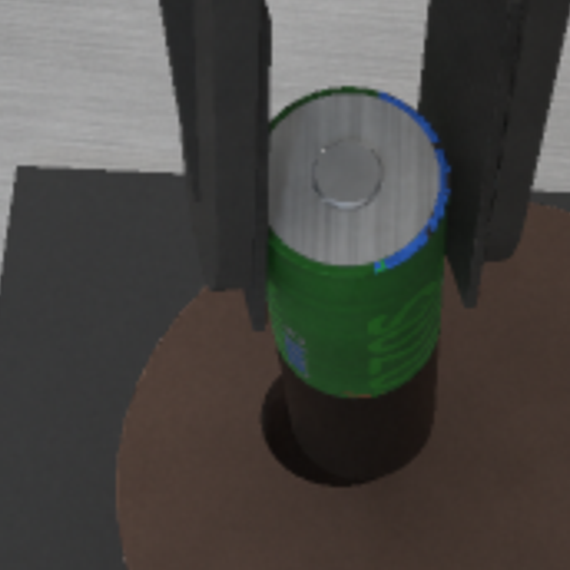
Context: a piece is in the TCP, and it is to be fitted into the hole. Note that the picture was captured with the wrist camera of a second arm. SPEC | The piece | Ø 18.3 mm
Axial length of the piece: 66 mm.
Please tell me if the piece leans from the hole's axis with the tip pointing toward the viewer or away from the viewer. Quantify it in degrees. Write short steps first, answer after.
If it were straight, the piece would be seen about 32° from end-on
It's seen about 18° from end-on
Its tail end leans 32 - 18 = 14° toward the viewer, so its tip points away from the viewer
=> Away, 14°
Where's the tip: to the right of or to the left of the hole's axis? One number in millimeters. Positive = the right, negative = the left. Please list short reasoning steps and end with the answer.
Tip at (362, 410), hole at (339, 418)
Gap along the axis ≈ 5.3 mm
Pushed straight in, it lands at (361, 432)
Its miss has a component of 22.6 px to the right
Scale that way ≈ 7.74 px/mm
Offset = 22.6 / 7.74 = 2.9 mm
=> 2.9
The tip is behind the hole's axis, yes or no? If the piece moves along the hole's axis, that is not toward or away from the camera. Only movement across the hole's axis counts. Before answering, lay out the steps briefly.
Tip at (362, 410), hole at (339, 418)
Gap along the axis ≈ 5.3 mm
Pushed straight in, it lands at (361, 432)
Its miss has a component of 13.6 px toward the viewer
Scale that way ≈ 6.67 px/mm
Offset = 13.6 / 6.67 = 2.0 mm
=> No
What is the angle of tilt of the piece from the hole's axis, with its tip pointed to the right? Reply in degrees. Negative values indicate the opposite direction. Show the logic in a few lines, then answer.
Tip at (362, 410)
50 mm back along its center line: (352, 247)
If it were straight, that would be at (374, 143)
The difference has a component of 19.3 px to the left
At about 10.1 px/mm, that's 19.3 / 10.1 = 1.9 mm
Its tail end leans asin(1.9 / 50) = 2° that way, so its tip points to the right
=> 2
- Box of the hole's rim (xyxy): [260, 352, 417, 486]
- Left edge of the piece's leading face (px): (290, 408)
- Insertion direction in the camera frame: [-0.03, 0.40, 0.92]
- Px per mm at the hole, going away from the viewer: 6.6
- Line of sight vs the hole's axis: 32°
